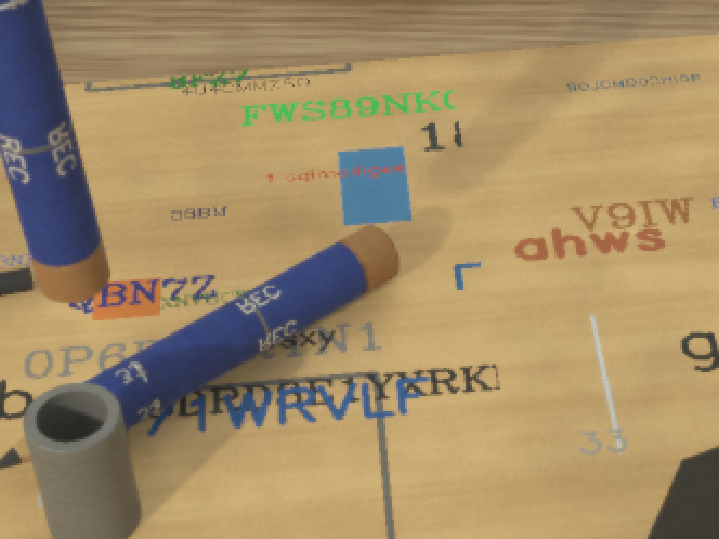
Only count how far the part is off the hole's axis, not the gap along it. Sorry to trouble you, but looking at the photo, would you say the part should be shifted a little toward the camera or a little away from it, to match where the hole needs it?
toward

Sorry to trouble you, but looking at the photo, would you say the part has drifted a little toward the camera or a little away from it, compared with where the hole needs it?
away

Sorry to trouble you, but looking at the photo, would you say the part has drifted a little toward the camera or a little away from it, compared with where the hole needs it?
away

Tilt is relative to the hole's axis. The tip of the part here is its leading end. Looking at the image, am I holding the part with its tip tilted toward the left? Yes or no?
No

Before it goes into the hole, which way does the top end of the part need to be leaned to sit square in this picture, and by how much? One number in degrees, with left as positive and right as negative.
-2°

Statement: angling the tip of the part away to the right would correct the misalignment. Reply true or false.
false

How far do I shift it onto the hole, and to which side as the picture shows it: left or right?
6.4 mm to the left

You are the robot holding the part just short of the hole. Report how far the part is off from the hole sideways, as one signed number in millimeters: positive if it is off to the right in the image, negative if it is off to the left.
+6.4 mm
